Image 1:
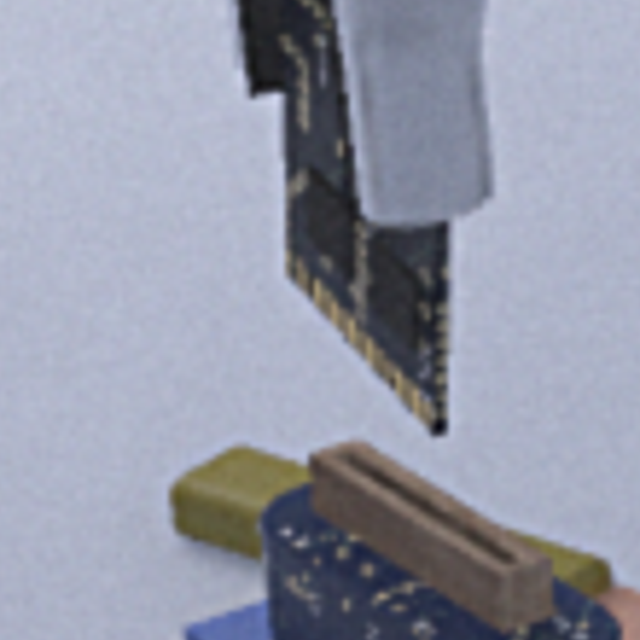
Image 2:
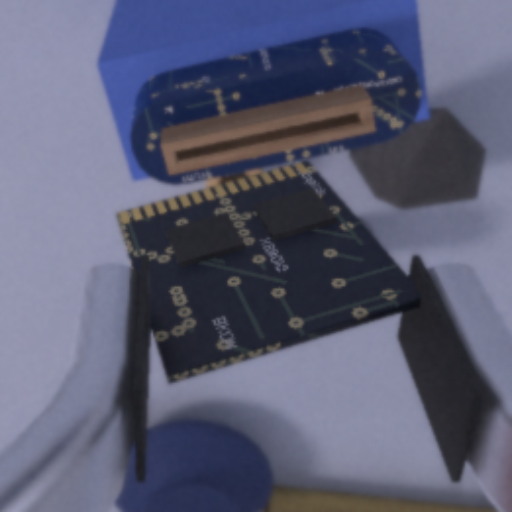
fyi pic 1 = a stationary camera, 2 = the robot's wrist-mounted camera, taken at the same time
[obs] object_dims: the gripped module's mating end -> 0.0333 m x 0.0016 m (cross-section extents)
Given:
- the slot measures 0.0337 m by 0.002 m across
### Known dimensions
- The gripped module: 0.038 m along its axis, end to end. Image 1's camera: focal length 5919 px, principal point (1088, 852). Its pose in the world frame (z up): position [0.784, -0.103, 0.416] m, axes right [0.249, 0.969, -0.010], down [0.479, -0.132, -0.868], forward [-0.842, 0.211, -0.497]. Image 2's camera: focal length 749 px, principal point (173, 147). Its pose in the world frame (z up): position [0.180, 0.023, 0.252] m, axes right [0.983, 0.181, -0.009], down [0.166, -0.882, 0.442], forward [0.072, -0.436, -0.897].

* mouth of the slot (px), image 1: (427, 504)
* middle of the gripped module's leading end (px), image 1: (364, 353)
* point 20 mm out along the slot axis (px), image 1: (415, 336)
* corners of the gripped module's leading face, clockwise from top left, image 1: (284, 273), (296, 269), (447, 435), (434, 439)
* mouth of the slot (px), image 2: (267, 138)
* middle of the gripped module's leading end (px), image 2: (213, 189)
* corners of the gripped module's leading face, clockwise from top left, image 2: (114, 212), (307, 159), (308, 167), (117, 220)
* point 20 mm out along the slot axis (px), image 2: (280, 193)
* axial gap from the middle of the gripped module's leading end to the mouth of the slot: 14.3 mm
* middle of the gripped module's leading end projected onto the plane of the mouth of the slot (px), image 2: (210, 150)
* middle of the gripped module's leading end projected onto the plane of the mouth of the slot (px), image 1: (373, 471)

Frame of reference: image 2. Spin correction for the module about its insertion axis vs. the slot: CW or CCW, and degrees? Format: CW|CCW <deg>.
CCW 3.7

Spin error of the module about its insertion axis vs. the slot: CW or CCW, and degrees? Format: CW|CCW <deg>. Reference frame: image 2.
CW 3.7

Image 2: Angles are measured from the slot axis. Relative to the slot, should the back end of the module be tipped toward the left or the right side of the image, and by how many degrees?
Toward the left side, 13.4 degrees

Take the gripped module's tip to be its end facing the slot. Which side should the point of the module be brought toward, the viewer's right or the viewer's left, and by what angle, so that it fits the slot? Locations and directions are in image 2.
The viewer's right, 13.4°

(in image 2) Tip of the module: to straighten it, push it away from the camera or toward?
Away

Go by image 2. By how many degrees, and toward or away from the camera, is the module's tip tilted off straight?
2.5 degrees, toward the camera.

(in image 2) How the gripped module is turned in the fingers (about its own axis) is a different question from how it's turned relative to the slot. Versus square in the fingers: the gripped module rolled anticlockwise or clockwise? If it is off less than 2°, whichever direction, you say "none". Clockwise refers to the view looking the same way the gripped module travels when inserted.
anticlockwise

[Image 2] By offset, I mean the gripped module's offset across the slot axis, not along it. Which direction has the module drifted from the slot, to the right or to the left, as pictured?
It has drifted to the left.

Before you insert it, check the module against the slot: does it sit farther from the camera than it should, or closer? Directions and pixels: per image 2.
Farther

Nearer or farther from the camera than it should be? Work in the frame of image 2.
farther
